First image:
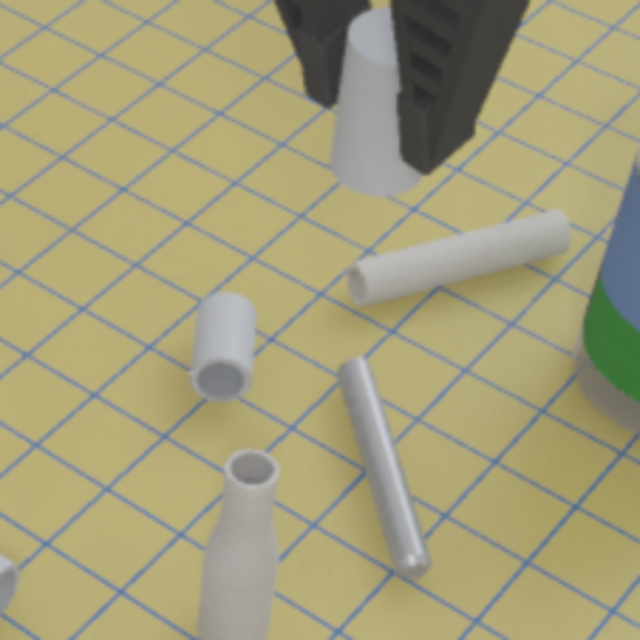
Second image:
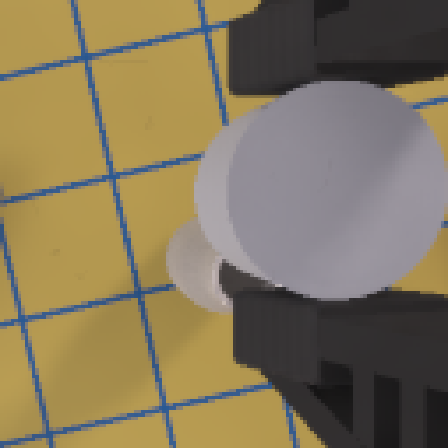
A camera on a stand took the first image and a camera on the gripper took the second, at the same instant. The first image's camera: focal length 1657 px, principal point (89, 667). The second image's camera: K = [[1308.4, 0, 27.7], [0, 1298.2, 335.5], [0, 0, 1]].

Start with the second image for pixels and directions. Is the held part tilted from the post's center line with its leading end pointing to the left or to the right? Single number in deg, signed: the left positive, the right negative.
0

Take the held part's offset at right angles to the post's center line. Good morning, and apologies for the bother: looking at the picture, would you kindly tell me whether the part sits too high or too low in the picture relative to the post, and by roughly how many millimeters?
Too high, by 14 mm

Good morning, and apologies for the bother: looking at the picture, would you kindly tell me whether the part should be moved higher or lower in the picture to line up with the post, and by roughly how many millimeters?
Lower, by 14 mm

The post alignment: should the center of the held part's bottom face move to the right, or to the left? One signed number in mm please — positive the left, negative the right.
-9

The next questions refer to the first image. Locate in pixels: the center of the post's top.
(252, 468)

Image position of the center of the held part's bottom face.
(376, 167)

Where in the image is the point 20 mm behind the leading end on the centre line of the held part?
(393, 72)

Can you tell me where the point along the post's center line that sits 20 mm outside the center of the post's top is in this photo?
(259, 406)

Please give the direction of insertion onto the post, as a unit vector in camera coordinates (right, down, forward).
[0.00, 0.58, 0.81]

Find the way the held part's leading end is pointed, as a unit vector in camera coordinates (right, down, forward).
[0.00, 0.58, 0.81]

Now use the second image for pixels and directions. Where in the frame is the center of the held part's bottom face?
(281, 192)

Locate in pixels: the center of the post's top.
(248, 275)

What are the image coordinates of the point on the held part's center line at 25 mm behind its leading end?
(332, 190)

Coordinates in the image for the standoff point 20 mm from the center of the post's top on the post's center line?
(267, 283)

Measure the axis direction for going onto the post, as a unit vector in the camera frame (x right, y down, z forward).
[0.03, -0.11, 0.99]

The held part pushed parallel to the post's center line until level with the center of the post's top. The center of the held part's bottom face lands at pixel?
(195, 194)

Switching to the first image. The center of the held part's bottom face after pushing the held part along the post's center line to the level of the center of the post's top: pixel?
(321, 486)

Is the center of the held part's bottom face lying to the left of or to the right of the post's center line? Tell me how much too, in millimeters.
right, 16 mm
